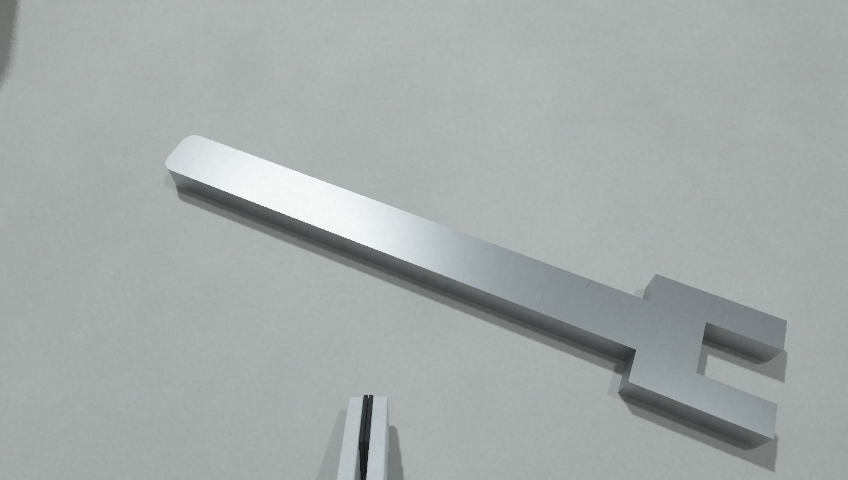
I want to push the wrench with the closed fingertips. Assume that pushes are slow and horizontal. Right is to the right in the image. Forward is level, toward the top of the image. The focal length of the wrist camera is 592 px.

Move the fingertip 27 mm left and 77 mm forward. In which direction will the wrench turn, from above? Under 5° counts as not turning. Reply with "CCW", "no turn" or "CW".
CW

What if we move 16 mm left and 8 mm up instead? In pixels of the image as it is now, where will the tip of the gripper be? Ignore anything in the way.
[296, 402]
